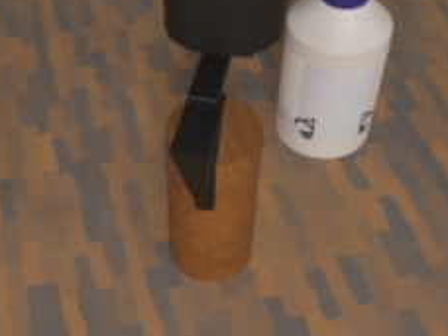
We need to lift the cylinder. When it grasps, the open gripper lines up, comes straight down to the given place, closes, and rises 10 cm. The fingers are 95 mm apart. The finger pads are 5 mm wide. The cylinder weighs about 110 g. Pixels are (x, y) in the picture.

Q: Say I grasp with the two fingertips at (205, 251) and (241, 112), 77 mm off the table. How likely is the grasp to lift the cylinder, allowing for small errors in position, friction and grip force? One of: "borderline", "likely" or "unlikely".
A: borderline
